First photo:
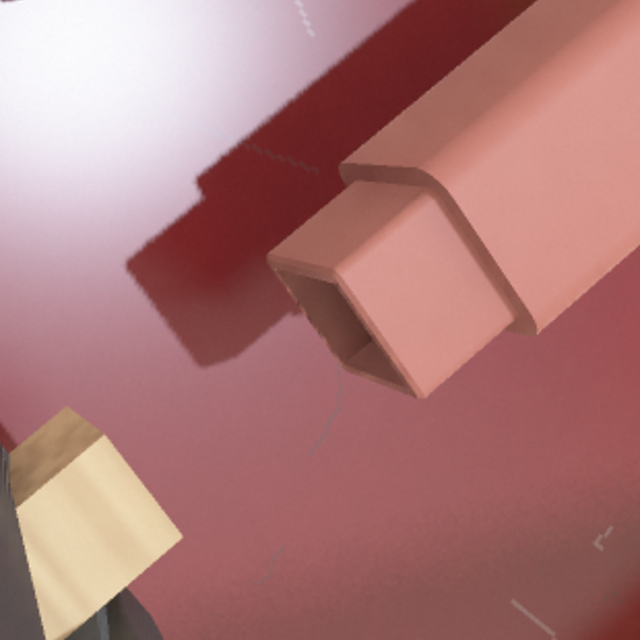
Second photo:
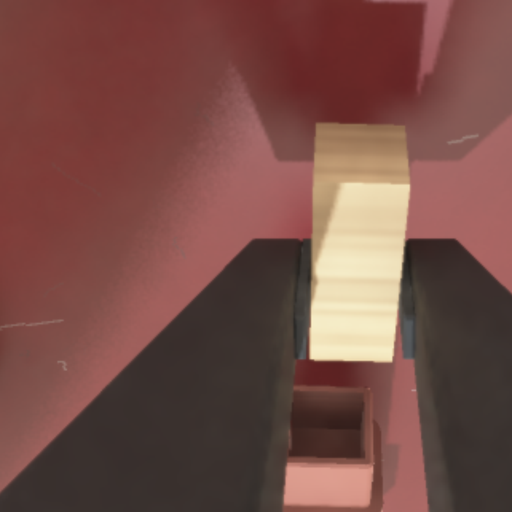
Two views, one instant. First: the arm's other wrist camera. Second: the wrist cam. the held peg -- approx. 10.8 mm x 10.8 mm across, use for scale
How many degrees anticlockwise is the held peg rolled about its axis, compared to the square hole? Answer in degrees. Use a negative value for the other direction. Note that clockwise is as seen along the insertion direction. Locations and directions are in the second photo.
0
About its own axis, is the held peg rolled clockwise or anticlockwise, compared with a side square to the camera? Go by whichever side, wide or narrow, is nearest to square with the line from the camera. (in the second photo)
anticlockwise
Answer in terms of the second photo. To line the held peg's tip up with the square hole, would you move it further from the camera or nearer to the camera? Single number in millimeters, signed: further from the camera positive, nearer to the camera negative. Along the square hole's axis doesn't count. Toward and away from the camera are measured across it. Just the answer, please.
-0.2
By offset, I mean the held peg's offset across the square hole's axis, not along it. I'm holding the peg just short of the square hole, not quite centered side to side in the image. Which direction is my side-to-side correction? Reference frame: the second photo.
Leftward.
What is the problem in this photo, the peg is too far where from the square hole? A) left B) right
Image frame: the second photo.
B
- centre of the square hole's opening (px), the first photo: [339, 326]
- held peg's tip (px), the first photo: [122, 468]
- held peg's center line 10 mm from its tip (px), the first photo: [29, 547]
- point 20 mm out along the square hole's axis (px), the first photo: [160, 477]
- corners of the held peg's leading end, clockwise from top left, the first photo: [66, 405], [104, 434], [183, 536], [139, 499]
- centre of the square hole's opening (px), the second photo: [327, 423]
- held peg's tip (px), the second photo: [351, 327]
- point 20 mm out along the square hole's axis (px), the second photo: [330, 337]
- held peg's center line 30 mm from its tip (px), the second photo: [360, 159]
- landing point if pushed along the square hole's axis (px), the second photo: [345, 423]
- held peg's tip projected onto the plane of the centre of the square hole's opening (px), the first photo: [321, 301]
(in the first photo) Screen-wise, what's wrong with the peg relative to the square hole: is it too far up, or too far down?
It's too far up on the screen.
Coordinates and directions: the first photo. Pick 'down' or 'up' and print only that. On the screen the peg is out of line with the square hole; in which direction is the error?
up
